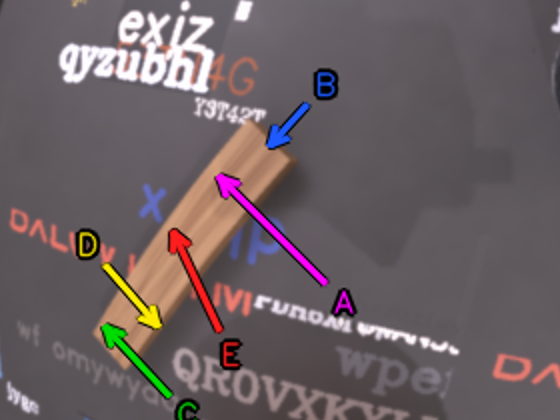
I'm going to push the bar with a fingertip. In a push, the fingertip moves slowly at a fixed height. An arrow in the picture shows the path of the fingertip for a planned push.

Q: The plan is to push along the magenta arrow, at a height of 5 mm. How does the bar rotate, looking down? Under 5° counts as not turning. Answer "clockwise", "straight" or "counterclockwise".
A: counterclockwise
